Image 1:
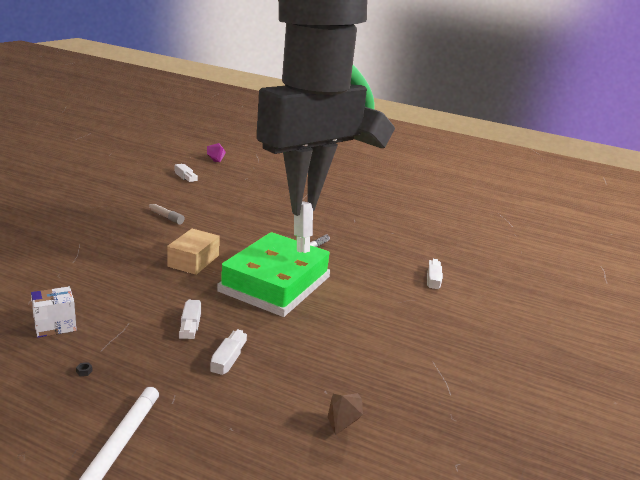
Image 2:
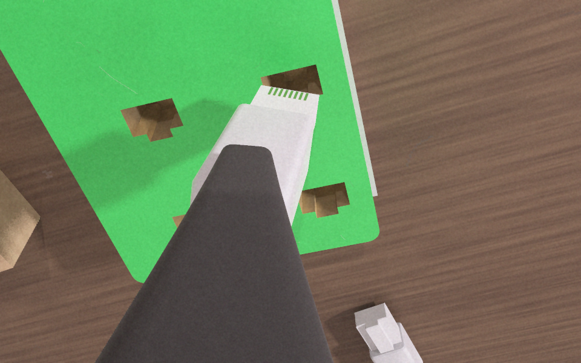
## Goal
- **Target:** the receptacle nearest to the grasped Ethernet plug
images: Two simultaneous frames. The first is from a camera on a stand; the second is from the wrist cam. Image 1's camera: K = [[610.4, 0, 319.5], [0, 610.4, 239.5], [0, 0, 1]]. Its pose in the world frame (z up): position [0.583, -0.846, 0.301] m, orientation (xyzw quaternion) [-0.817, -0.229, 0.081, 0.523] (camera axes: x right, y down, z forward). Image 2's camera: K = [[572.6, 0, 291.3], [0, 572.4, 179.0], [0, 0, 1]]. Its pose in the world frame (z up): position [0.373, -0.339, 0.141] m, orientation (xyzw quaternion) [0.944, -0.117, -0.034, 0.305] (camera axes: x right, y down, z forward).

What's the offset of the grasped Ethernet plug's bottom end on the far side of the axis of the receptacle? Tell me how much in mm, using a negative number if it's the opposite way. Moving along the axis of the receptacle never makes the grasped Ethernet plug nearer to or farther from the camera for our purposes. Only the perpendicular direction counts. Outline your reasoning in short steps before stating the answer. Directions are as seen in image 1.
Image 1: tip at (303,250), receptacle at (301,262)
Image 2: tip at (288,104), receptacle at (292,85)
Let g be the gap along the axis, d the offset away from image 1's camera, and s the offset to the right in image 1
s ≈ 0.6 mm
In image 1 it looks 11.4 mm out along the axis: 0.88 g + 0.48 d = 11.4
In image 2 it looks 3.7 mm out along the axis: 0.45 g - 0.69 d - 0.57 s = 3.7
Solving: g = 11.9 mm, d = 1.9 mm
Final answer: 1.9

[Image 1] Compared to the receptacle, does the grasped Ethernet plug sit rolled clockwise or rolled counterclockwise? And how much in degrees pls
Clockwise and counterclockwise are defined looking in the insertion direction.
20° clockwise

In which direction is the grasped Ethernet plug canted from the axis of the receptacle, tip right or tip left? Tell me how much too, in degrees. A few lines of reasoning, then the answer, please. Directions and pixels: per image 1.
Tip at (303,250)
30 mm back along its center line: (303,219)
If it were straight, that would be at (306,221)
The difference has a component of 3.1 px left
At about 1.09 px/mm, that's 3.1 / 1.09 = 2.8 mm
Its back end leans asin(2.8 / 30) = 5° that way, so its tip points right
Final answer: 5° right

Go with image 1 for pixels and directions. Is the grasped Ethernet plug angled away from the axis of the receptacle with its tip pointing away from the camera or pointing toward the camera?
toward

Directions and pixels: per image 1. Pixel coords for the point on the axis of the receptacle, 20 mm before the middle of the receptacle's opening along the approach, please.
(303,244)

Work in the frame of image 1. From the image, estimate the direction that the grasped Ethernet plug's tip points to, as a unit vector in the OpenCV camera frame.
[-0.02, 0.96, 0.28]

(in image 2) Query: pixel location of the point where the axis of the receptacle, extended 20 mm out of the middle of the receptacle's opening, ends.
(292,133)

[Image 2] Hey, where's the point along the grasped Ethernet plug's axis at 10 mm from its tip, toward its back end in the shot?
(279,126)

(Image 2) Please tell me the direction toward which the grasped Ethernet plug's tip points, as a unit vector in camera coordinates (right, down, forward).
[0.17, -0.52, 0.84]

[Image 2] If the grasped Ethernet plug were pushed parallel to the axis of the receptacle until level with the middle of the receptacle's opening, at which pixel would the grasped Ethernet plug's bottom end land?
(288,78)

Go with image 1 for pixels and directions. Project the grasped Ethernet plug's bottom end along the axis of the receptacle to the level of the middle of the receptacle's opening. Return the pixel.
(301,262)
